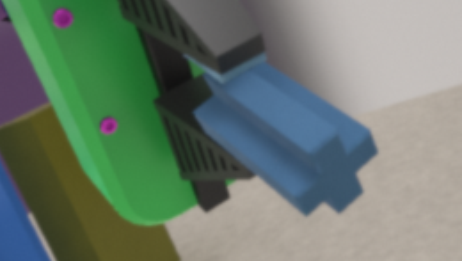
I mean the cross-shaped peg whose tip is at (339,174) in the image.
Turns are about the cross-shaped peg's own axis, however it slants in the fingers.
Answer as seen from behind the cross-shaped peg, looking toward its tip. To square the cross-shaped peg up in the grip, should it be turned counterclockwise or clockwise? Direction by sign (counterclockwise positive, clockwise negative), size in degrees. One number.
13
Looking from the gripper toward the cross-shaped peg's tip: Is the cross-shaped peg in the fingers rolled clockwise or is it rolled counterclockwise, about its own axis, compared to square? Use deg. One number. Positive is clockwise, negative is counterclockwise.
13
